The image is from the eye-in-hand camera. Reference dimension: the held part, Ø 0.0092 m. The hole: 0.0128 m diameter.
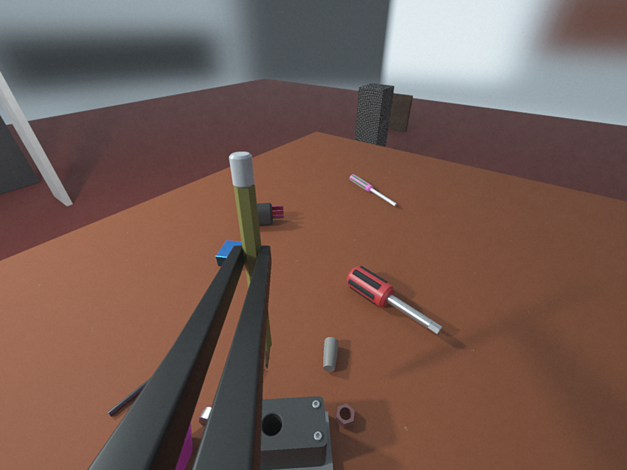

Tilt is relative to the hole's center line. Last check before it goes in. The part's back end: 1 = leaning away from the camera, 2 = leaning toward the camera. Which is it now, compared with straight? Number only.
1

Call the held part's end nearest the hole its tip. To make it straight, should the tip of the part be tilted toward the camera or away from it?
The tip should be tilted 6.2° away from the camera.

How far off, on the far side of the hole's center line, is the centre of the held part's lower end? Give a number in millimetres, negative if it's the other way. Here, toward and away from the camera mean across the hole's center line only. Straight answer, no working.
21.2

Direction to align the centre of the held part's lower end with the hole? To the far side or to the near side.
near side

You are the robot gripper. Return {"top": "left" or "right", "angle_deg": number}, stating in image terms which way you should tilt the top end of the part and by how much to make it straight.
{"top": "left", "angle_deg": 1.6}

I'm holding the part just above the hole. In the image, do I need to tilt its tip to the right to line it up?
Yes
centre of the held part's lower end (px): (267,368)
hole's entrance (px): (272,424)
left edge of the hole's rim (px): (262,427)
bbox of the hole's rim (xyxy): [261, 413, 282, 435]
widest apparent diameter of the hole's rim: 23 px
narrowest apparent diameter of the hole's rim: 20 px
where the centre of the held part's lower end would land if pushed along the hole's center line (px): (270,390)
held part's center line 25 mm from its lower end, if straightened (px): (263,344)
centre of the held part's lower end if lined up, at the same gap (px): (268,402)
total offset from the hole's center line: 21.4 mm
